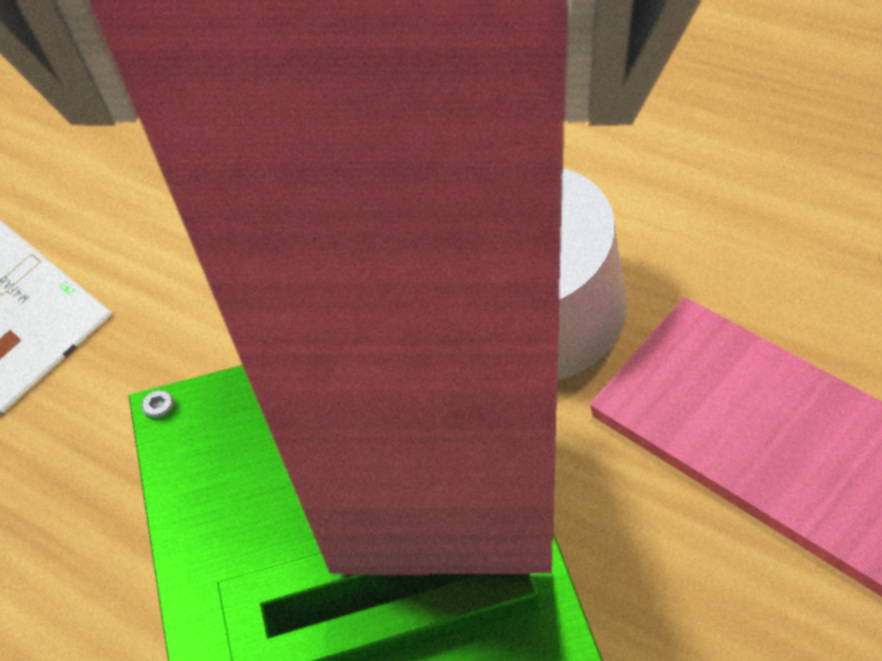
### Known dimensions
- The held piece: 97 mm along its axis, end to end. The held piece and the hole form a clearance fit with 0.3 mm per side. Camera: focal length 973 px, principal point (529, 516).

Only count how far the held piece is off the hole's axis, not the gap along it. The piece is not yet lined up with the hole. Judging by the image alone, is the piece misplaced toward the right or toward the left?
Toward the right

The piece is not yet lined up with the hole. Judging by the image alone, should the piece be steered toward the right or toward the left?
Toward the left

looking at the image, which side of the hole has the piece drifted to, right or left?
right

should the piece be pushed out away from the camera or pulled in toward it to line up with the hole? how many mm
pulled in toward the camera, 0.7 mm

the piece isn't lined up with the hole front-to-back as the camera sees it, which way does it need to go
forward, toward the camera

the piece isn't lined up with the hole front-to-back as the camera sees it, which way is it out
back, away from the camera

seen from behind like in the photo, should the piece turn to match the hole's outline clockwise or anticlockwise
anticlockwise
